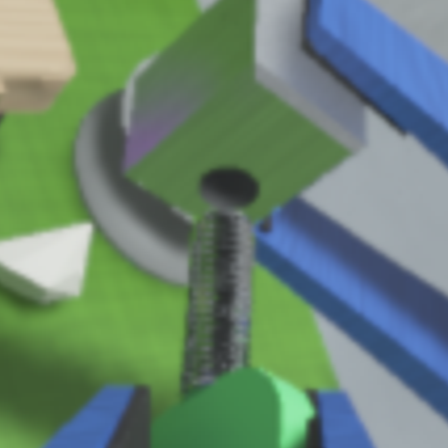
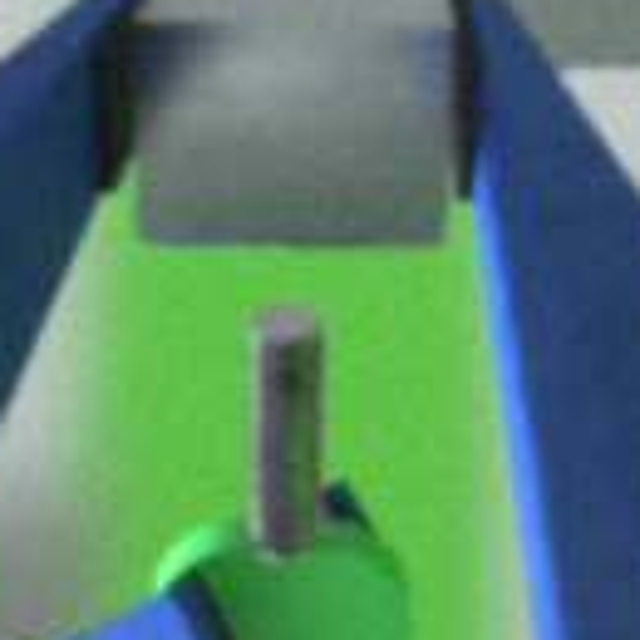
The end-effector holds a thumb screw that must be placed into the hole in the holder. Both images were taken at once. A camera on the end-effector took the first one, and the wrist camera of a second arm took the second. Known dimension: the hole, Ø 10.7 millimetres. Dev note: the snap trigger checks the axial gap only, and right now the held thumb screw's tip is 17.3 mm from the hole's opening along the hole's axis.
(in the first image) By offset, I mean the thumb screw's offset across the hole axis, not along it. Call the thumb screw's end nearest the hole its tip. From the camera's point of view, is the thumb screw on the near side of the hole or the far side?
The near side.
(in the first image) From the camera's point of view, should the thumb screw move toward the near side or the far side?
Toward the far side.
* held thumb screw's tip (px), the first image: (223, 228)
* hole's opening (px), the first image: (229, 188)
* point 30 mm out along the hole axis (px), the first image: (221, 331)
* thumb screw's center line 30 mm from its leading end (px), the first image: (214, 392)
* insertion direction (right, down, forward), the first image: [0.02, -0.84, 0.54]
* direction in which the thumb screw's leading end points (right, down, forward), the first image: [0.02, -0.84, 0.54]
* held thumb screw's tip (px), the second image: (286, 319)
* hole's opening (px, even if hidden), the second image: (342, 214)
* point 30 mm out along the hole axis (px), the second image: (338, 438)
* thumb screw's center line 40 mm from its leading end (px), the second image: (283, 591)
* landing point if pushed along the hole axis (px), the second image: (287, 192)
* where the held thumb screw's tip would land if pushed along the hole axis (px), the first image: (228, 148)
